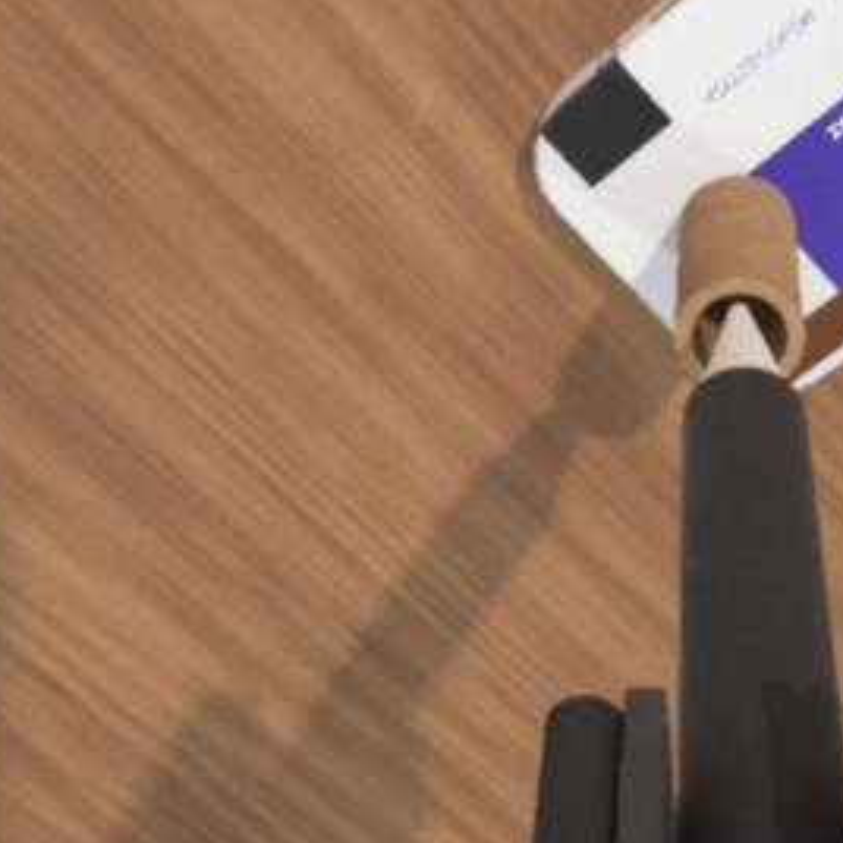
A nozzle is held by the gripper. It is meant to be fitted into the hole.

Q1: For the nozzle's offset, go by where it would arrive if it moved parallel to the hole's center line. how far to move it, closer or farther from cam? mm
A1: farther, 4.1 mm
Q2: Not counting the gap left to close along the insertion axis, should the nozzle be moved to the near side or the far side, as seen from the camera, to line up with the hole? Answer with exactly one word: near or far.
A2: far
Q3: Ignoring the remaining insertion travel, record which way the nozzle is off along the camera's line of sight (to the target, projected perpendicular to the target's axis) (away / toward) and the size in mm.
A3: Toward, 4.1 mm
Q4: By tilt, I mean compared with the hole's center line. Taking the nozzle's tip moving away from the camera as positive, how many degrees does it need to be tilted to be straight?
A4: -2°
